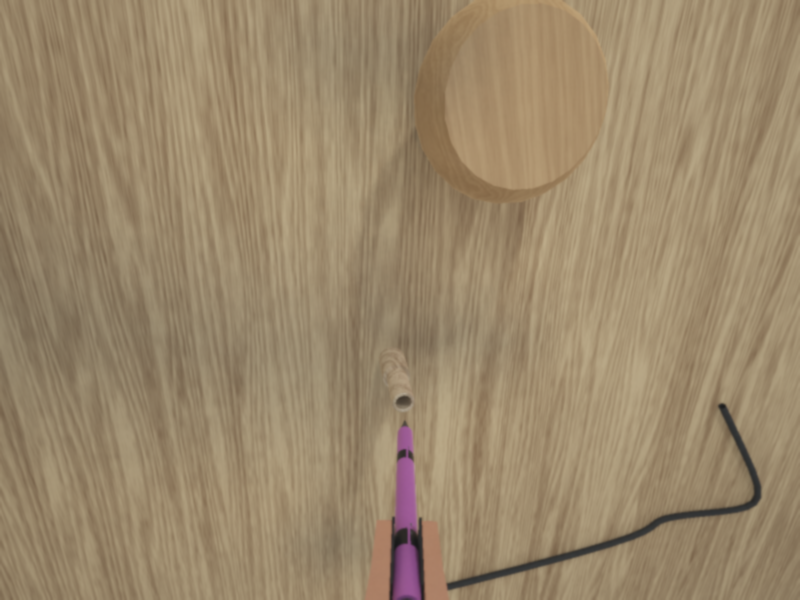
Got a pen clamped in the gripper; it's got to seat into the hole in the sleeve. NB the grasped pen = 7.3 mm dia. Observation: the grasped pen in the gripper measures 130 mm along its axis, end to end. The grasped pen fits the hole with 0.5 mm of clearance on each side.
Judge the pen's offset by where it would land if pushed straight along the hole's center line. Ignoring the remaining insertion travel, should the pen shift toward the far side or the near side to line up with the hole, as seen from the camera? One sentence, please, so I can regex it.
It should shift toward the near side.

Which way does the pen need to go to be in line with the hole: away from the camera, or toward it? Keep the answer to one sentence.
It needs to go toward the camera.

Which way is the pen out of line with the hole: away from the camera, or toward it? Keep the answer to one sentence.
It is out of line away from the camera.

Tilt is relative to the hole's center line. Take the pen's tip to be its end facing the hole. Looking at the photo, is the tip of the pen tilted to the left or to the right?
To the right.

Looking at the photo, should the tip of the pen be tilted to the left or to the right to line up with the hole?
To the left.

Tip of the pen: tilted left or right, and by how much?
Right by 5°

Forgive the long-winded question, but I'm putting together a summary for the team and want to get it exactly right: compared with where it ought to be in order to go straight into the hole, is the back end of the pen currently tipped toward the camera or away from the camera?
Toward

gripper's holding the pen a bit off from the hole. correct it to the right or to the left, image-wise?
to the right
